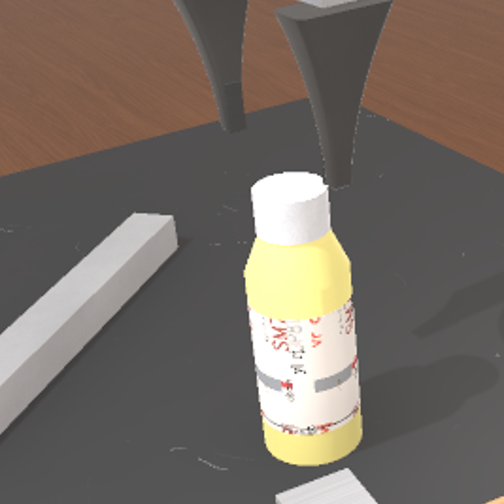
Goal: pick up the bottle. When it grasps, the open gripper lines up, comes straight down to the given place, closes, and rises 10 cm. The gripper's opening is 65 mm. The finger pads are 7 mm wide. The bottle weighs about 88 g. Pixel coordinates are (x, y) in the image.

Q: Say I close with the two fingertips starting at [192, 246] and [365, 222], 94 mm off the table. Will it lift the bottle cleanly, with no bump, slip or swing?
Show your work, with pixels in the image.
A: Way in: clear.
The fingers overlap it by 18 mm from their tips.
Width at the pads: 28 mm
Once gripped, the pads press on it head-on.
Weight: about 88 g
Center of mass: [303, 331], 1 mm horizontally from the middle of where it's gripped
The pads can hold that.
Answer: Yes
